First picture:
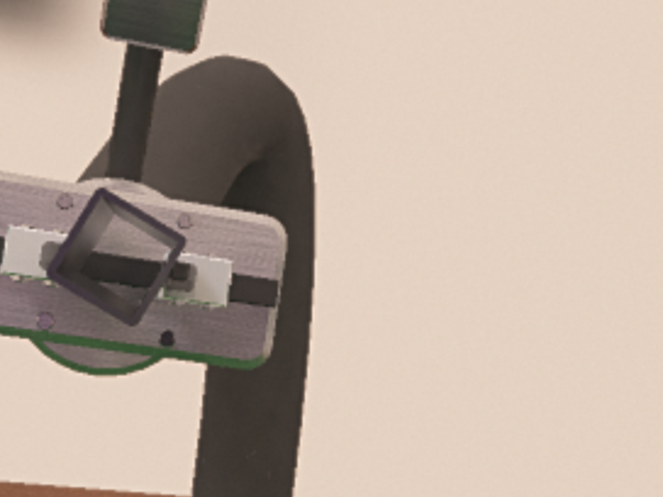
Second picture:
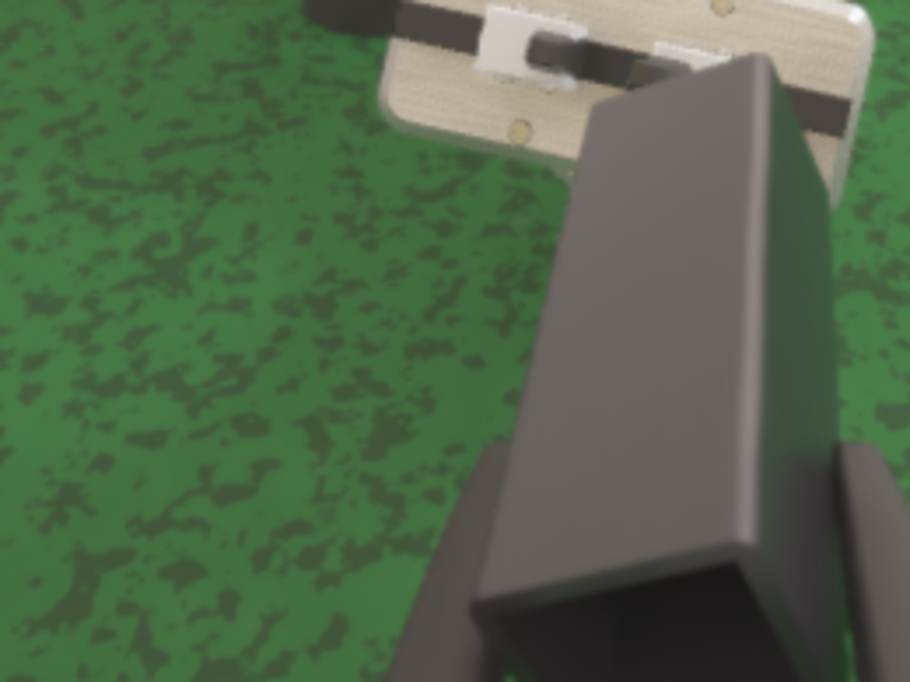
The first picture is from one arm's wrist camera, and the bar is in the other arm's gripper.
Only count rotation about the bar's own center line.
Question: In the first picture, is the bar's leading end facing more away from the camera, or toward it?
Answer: Toward
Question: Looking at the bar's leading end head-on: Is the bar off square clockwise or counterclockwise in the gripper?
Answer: Clockwise
